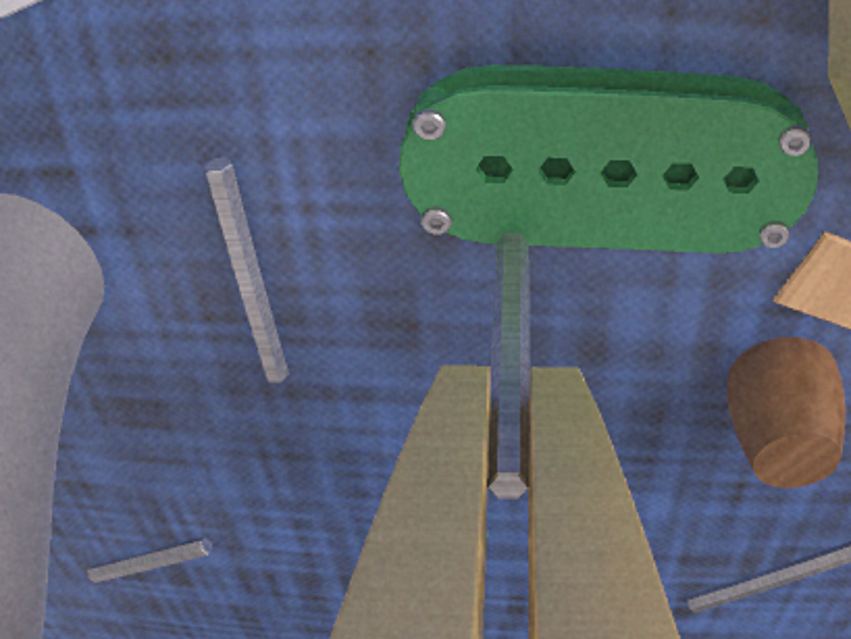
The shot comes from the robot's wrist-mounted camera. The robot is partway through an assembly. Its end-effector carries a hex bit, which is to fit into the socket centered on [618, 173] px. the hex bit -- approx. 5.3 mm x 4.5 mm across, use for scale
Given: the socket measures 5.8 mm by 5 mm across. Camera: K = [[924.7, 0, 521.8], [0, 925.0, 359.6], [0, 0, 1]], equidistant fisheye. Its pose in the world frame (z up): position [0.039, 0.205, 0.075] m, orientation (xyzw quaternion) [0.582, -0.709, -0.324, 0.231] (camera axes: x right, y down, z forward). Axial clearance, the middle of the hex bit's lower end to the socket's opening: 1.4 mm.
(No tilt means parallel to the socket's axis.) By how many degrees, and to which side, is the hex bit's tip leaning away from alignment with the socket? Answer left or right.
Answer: 3 degrees, left
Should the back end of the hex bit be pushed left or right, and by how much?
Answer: Left, 3°
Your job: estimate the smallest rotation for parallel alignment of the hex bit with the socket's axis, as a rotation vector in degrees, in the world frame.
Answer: [-4, -6, 0]
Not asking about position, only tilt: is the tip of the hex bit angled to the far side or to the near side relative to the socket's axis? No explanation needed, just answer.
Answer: Far side
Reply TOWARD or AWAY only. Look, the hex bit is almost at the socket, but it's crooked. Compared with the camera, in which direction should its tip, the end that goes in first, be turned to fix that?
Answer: TOWARD
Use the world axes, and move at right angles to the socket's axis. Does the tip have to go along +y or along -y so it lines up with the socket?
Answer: -y
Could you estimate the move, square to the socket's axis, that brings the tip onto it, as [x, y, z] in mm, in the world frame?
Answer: [9.5, -18.7, 0.0]
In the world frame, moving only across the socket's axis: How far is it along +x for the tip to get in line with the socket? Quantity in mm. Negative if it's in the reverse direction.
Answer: 9.5
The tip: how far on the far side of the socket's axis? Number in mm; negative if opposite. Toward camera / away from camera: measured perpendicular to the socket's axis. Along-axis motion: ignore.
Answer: 13.2
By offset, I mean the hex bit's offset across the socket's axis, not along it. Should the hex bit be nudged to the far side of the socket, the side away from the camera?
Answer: No
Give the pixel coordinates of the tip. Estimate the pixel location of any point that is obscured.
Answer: (512, 243)
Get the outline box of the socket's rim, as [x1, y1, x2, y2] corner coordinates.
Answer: [600, 159, 637, 187]
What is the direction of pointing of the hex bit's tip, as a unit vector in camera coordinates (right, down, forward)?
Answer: [0.00, -0.64, 0.77]
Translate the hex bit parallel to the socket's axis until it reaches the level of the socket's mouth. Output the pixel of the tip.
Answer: (512, 237)
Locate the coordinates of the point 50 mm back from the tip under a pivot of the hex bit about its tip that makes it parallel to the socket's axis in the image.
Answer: (489, 504)
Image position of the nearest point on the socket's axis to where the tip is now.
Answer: (619, 179)
